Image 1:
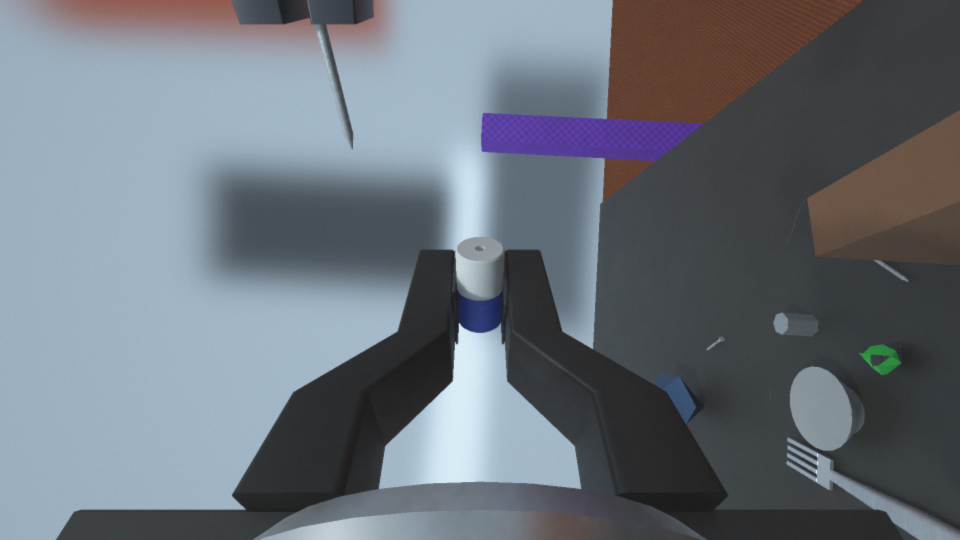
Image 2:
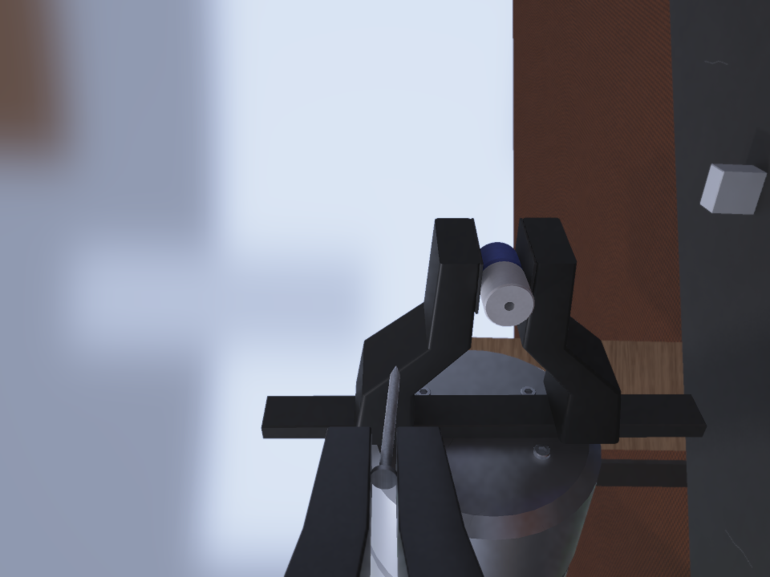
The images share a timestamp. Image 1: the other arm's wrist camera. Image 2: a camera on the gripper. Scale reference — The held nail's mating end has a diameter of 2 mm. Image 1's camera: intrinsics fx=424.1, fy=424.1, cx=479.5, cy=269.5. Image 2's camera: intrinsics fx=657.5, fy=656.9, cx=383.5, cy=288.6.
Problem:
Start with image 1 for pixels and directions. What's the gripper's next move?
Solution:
Swing the held nail's rear end 5 degrees right, pivoting on its leading end. Move the held nail 27 mm right and 5 mm toward the camera. Then guide it straight in.
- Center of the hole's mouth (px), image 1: (480, 248)
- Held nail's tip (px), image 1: (352, 149)
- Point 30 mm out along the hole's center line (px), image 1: (480, 122)
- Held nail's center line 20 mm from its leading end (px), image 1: (324, 42)
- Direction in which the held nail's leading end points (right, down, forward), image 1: [0.08, 0.82, 0.57]
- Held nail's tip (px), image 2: (396, 366)
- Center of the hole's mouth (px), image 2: (509, 306)
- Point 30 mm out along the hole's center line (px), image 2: (534, 386)
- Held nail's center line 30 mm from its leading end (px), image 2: (384, 476)
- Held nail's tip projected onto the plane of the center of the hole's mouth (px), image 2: (394, 304)
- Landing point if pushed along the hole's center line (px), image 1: (369, 246)

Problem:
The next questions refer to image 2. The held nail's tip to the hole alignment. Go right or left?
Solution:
Right

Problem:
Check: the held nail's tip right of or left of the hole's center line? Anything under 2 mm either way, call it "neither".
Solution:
Left
